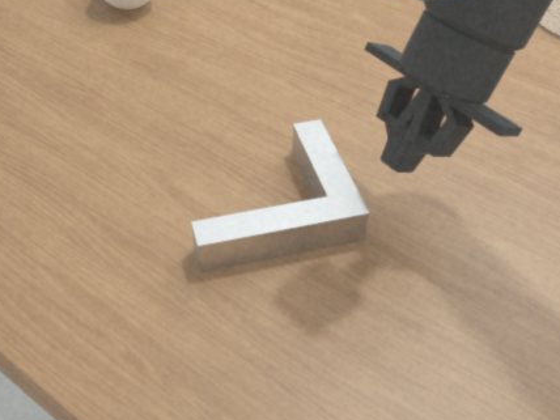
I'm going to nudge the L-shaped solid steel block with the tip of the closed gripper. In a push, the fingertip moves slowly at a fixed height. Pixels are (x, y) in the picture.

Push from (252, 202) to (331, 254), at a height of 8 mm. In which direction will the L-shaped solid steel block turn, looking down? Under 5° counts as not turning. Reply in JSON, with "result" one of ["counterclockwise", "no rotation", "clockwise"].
{"result": "counterclockwise"}
